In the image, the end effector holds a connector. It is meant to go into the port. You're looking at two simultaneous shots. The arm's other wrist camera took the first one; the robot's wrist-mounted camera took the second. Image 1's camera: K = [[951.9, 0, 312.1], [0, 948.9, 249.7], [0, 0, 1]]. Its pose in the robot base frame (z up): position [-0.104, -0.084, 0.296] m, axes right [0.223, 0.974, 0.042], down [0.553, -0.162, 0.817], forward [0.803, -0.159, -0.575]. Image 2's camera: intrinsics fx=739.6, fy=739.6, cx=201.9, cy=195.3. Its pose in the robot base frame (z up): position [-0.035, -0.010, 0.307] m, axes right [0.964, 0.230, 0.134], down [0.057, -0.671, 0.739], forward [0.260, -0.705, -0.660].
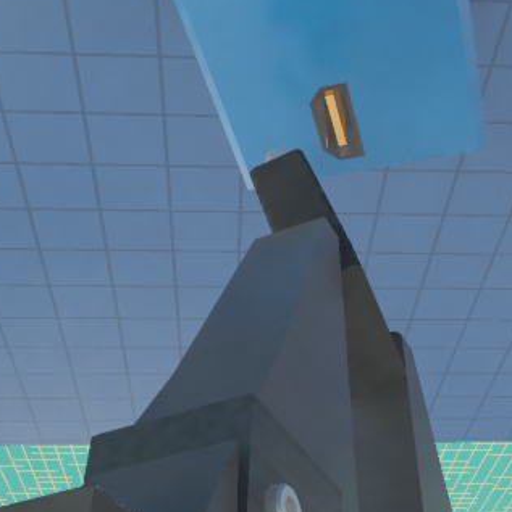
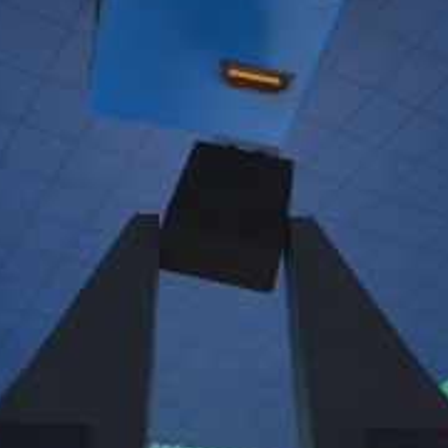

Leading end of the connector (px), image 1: [286, 185]
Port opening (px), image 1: [336, 124]
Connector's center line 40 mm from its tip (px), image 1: [348, 321]
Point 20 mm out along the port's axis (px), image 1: [339, 206]
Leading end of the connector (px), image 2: [246, 150]
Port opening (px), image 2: [255, 79]
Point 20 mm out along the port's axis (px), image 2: [260, 142]
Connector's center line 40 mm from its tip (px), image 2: [220, 249]
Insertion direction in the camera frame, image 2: [0.00, -0.72, 0.69]
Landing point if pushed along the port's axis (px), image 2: [244, 109]
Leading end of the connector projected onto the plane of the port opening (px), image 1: [286, 133]

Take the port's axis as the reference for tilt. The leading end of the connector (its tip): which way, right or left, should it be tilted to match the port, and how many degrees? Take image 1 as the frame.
Right, 12°

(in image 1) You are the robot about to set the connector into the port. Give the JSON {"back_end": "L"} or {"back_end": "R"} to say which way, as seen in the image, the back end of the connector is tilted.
{"back_end": "R"}

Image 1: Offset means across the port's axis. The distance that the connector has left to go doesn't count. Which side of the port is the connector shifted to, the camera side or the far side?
The far side, 2 mm.

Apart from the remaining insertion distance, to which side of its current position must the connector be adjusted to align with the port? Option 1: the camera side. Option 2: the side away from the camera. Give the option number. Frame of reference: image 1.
1

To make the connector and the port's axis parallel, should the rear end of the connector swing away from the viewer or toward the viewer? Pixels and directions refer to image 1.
Away

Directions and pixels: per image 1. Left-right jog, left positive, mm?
-9 mm

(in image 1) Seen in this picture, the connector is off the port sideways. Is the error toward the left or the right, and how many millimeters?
Toward the left, 9 mm

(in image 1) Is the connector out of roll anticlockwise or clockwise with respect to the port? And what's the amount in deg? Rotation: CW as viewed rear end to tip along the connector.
Anticlockwise, 6 degrees

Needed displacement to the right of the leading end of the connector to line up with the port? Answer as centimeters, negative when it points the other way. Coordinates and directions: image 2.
0.3
